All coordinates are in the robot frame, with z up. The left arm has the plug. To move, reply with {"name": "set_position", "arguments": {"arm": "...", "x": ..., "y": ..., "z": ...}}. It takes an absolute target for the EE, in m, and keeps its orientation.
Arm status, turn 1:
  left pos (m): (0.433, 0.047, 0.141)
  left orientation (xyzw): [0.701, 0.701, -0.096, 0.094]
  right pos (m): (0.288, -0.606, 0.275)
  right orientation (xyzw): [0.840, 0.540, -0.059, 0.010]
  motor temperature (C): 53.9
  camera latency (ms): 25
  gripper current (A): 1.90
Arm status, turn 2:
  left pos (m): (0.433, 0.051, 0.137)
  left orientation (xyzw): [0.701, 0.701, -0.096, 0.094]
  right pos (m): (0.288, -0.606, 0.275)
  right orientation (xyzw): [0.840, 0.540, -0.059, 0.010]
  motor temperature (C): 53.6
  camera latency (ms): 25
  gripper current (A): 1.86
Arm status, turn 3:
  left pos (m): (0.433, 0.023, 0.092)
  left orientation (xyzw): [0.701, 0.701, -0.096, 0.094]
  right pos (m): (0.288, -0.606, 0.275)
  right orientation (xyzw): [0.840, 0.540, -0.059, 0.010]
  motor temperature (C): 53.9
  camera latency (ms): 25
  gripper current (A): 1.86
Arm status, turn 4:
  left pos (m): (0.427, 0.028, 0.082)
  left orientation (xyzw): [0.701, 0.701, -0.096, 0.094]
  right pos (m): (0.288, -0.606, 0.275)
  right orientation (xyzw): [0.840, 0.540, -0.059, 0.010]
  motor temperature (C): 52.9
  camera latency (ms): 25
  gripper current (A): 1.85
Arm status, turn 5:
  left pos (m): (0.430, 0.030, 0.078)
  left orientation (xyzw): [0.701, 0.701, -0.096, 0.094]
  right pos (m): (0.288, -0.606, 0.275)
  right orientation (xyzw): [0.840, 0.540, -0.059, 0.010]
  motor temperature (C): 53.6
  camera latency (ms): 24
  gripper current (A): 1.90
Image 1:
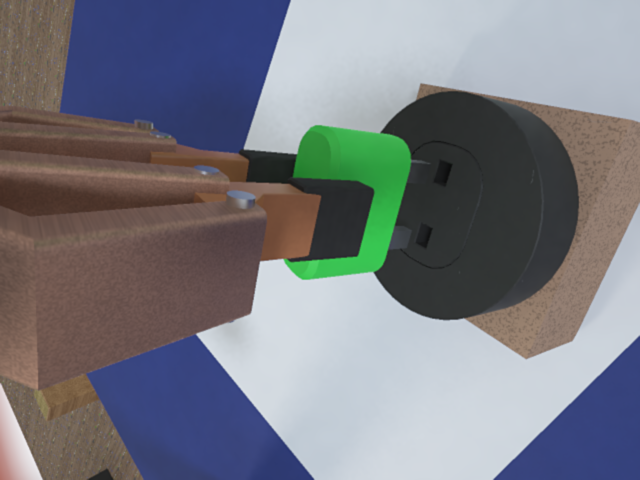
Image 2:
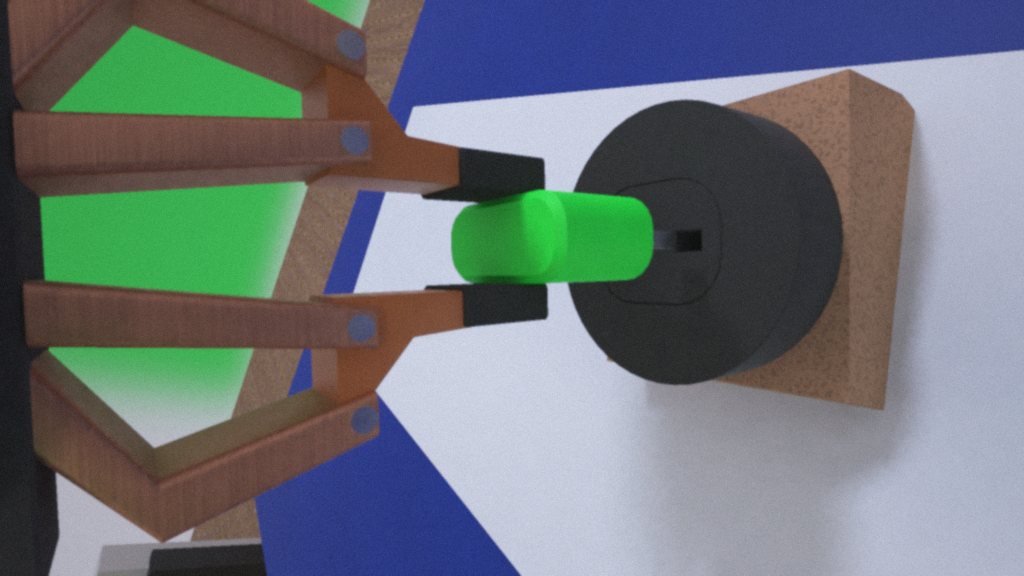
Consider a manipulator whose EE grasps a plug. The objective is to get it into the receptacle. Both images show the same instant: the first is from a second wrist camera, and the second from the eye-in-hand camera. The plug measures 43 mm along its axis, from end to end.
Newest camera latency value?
24 ms
